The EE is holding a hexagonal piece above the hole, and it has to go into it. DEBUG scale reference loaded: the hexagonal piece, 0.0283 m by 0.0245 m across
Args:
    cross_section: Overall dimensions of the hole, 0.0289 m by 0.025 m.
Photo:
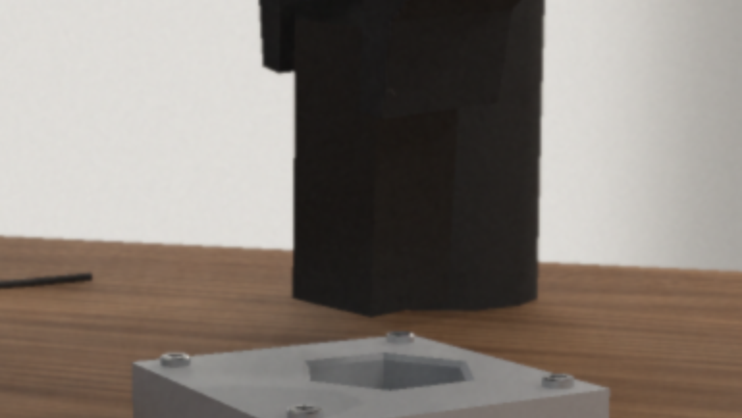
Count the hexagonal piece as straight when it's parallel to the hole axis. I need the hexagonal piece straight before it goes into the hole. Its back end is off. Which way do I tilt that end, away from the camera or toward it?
Away from the camera.

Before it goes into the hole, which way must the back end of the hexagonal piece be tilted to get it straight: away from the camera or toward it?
The back end must be tilted 14° away from the camera.

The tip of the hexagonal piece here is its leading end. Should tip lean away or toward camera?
toward

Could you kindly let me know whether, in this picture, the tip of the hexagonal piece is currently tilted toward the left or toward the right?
The tip is tilted toward the left.

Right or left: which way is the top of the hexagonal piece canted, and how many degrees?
Right, 2 degrees

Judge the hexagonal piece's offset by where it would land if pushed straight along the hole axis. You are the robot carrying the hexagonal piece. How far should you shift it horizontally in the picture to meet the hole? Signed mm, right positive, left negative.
+2.9 mm

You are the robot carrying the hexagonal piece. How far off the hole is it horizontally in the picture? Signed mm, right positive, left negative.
-2.9 mm

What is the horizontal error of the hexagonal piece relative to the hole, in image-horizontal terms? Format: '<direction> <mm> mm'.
left 2.9 mm

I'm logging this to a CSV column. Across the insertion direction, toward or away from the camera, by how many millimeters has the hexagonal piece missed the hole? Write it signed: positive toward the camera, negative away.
-3.5

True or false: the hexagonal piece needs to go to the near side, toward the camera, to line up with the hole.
True
